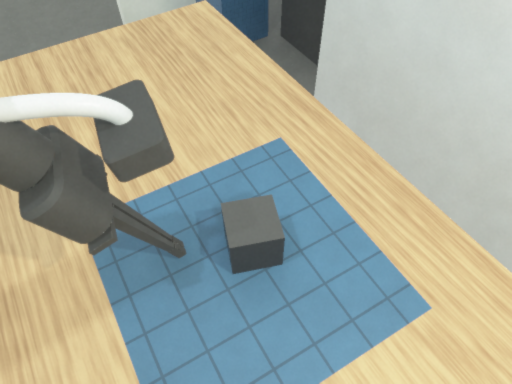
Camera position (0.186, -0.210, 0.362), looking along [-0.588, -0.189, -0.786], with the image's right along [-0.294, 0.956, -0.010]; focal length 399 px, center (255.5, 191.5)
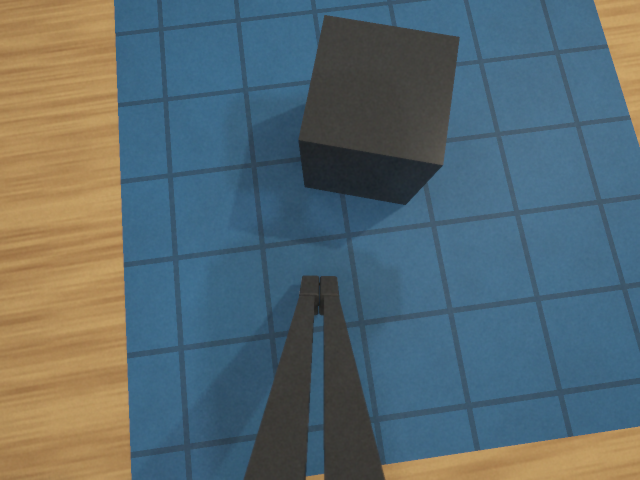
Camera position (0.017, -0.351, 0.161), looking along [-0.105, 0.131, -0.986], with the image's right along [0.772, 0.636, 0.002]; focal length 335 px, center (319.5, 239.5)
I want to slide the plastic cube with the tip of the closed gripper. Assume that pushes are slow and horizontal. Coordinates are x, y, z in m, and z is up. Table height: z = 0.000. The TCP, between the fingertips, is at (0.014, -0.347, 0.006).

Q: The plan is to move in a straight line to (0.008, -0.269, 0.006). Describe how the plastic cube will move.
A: It slides, and turns counterclockwise by about 40° (seen from above).
